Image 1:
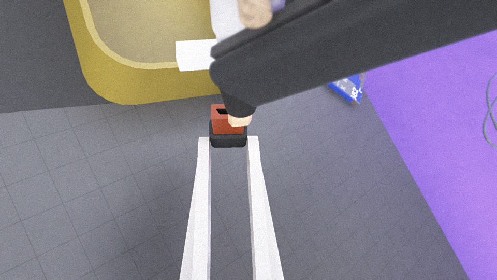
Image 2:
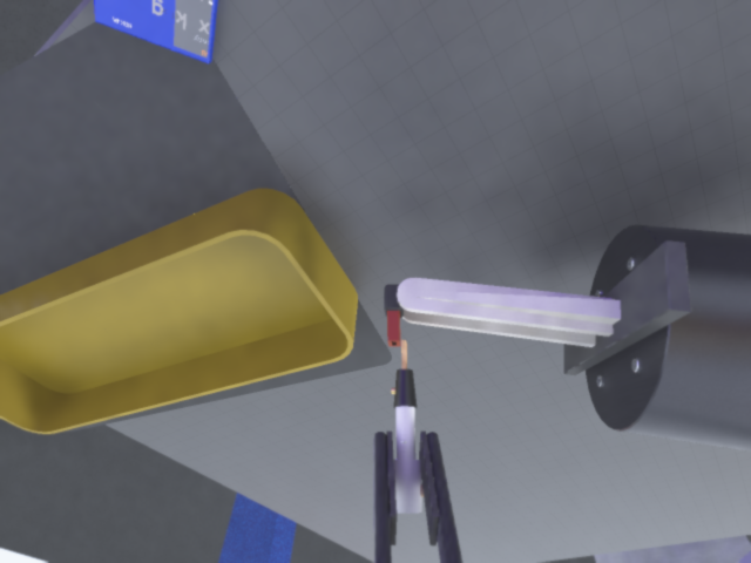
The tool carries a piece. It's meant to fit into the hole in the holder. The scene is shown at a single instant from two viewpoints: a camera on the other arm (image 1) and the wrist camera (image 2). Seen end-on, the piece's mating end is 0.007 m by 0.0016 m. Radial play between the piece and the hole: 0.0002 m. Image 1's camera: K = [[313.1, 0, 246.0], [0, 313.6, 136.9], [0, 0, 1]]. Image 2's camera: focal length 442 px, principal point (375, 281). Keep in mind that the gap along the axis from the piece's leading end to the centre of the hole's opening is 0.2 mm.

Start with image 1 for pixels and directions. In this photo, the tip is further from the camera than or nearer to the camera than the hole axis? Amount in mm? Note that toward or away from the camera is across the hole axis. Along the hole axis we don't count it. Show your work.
Image 1: tip at (239, 123), hole at (227, 111)
Image 2: tip at (404, 341), hole at (394, 343)
Let g be the gap along the axis, d the offset away from image 1's camera, and s the offset to the right in image 1
s ≈ 3.8 mm
In image 1 it looks -3.8 mm out along the axis: 0.43 g + 0.9 d - 0.04 s = -3.8
In image 2 it looks -0.8 mm out along the axis: 0.97 g - 0.24 s = -0.8
Solving: g = 0.1 mm, d = -4.1 mm
So: nearer, 4.1 mm
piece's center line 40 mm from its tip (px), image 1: (245, 38)
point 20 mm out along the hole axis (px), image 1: (226, 76)
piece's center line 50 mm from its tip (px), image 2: (406, 476)
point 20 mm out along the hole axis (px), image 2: (394, 393)
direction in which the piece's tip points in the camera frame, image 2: [0.01, -0.93, 0.37]
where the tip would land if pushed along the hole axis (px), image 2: (404, 341)
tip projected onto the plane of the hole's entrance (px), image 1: (239, 124)
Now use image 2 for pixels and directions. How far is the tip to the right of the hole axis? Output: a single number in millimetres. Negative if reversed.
4.1
